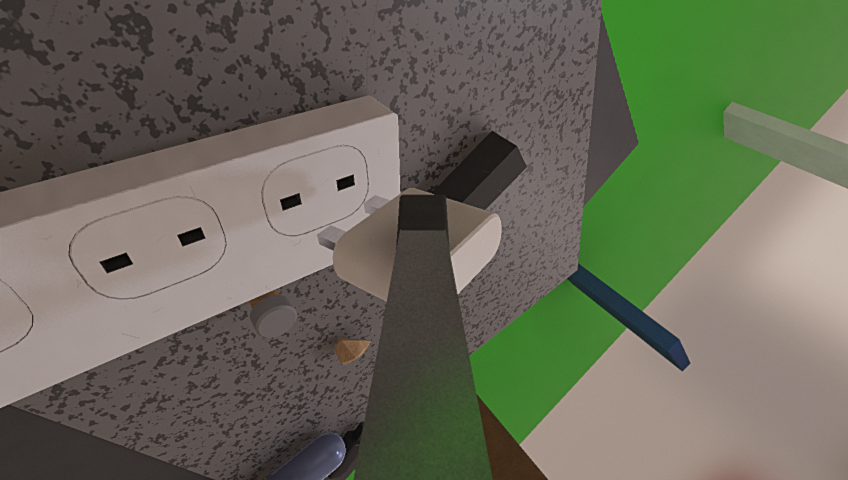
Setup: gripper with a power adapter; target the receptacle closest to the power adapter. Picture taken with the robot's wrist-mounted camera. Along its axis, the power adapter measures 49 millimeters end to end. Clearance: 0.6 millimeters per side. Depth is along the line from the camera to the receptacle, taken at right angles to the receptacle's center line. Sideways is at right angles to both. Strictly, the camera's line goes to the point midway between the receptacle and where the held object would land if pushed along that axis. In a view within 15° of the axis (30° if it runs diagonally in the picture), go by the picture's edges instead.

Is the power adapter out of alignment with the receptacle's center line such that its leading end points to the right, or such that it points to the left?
Left

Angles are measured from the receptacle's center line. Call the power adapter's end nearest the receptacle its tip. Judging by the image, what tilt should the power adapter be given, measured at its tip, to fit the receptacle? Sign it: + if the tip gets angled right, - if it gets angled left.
20°

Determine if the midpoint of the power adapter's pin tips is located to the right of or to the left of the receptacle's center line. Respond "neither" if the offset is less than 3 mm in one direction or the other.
neither

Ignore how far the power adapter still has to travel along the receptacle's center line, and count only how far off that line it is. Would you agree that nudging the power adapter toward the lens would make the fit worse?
No

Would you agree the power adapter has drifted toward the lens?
No

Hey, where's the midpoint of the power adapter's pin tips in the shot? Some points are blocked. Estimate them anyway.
(347, 218)

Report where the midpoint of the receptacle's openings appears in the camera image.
(319, 192)

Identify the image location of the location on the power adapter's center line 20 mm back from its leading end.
(390, 235)

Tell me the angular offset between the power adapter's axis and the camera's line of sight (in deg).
48

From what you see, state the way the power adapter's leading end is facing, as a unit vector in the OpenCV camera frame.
[-0.79, -0.31, 0.53]

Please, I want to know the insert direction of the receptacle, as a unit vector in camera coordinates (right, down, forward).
[-0.56, -0.56, 0.61]

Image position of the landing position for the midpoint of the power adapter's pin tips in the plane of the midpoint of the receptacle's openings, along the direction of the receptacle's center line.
(323, 190)
